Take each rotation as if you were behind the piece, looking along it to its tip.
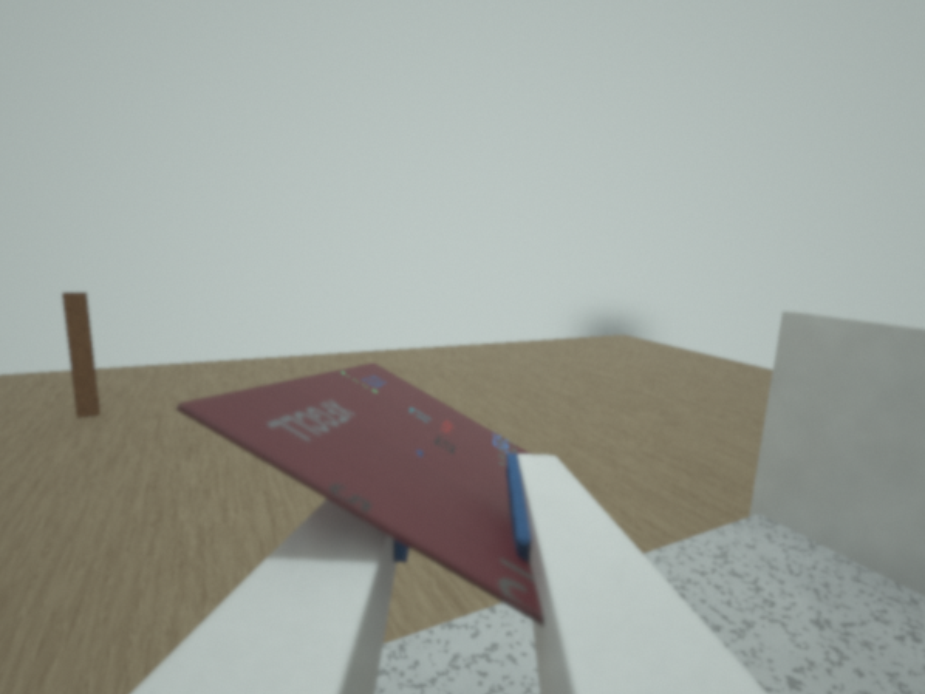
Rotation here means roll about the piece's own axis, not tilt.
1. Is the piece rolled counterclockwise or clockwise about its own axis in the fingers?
clockwise
